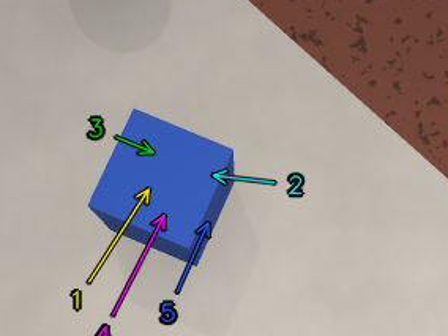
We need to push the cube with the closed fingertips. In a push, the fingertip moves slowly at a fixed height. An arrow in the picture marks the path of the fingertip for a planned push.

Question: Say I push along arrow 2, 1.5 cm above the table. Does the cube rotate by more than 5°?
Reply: Yes.
